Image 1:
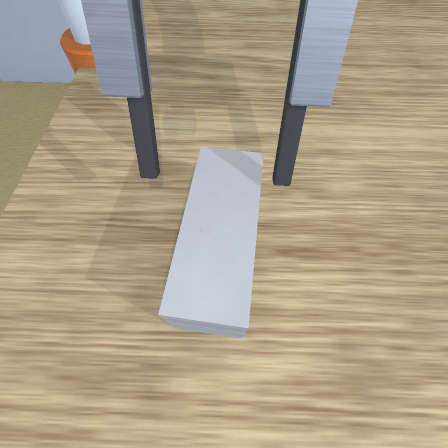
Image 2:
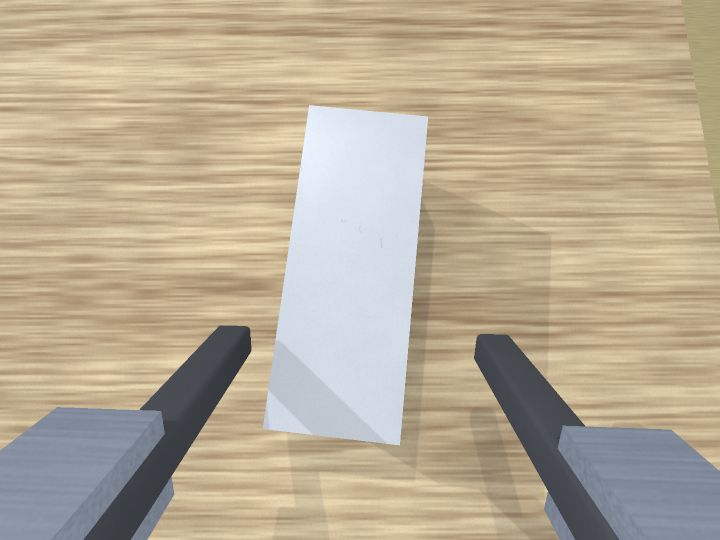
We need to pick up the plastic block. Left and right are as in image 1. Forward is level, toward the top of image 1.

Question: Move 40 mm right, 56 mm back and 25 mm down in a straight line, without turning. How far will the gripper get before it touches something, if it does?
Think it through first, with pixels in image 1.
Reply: Path of the gripper's tip: (215, 178) to (274, 268)
Height above the table: 62 mm to 36 mm
After 36 mm, a finger hits the plastic block at (184, 220).
Answer: About 36 mm
